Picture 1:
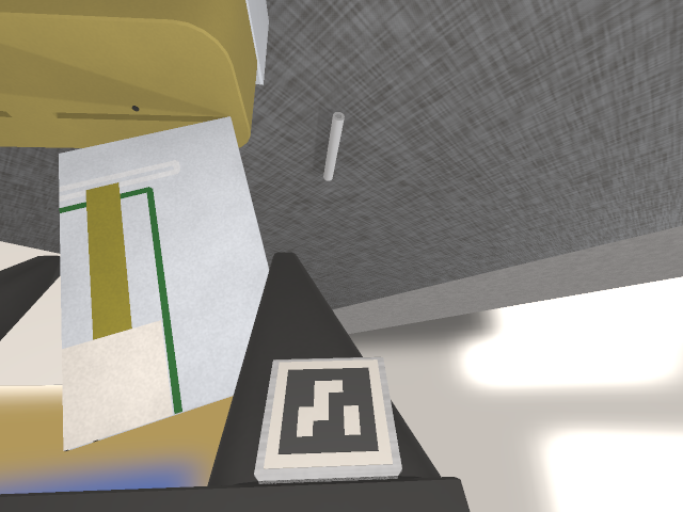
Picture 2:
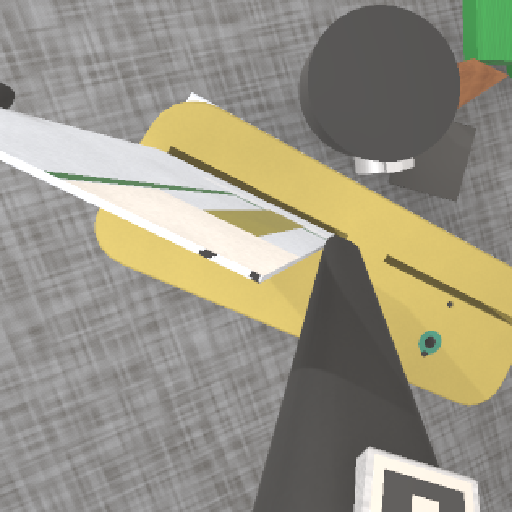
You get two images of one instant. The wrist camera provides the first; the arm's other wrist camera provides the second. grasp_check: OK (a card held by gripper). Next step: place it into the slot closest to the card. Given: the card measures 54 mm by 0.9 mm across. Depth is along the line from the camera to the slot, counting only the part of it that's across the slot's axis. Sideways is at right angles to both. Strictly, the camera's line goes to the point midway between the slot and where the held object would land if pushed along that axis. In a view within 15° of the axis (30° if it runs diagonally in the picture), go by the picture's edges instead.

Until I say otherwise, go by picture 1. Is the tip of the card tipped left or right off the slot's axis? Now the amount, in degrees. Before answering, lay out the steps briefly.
Tip at [148, 134]
50 mm back along its center line: [167, 274]
If it were straight, that would be at [111, 281]
The difference has a component of 50.3 px right
At about 4.23 px/mm, that's 50.3 / 4.23 = 11.9 mm
Its rear end leans asin(11.9 / 50) = 14° that way, so its tip points left
Final answer: left, 14 degrees
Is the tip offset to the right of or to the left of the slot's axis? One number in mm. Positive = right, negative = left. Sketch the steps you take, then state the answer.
Tip at [148, 134], slot at [141, 117]
Gap along the axis ≈ 7.6 mm
Pushed straight in, it lands at [152, 116]
Its miss has a component of 10.1 px right
Scale that way ≈ 3.6 px/mm
Offset = 10.1 / 3.6 = 2.8 mm
Final answer: 2.8
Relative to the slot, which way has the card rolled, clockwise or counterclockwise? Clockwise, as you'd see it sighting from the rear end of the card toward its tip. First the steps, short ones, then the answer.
Across its tip, its midline runs from [64, 153] to [226, 117]
Matched to the slot, that would run from [62, 151] to [227, 119]
So it's rolled about 2° counterclockwise
Final answer: counterclockwise
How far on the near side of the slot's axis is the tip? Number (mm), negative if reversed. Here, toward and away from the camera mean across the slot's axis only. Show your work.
Tip at [148, 134], slot at [141, 117]
Gap along the axis ≈ 7.6 mm
Pushed straight in, it lands at [152, 116]
Its miss has a component of 4.4 px to the near side
Scale that way ≈ 1.91 px/mm
Offset = 4.4 / 1.91 = 2.3 mm
Final answer: 2.3
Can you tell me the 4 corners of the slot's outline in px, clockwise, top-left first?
[51, 112], [225, 116], [227, 122], [57, 118]
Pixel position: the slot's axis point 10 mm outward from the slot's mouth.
[135, 141]
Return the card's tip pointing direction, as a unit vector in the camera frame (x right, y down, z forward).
[-0.30, -0.89, 0.35]
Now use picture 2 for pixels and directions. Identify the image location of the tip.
[250, 195]
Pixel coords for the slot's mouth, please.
[263, 197]
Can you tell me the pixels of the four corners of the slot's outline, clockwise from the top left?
[171, 145], [348, 235], [344, 242], [166, 154]
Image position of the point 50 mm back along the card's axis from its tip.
[173, 187]
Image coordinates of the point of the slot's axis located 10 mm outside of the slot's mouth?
[263, 201]
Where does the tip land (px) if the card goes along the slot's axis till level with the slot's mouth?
[250, 192]
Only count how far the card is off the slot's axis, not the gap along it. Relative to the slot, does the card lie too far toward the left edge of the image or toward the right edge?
It lies too far toward the left edge.
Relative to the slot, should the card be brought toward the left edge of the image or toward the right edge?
It should be brought toward the right edge.
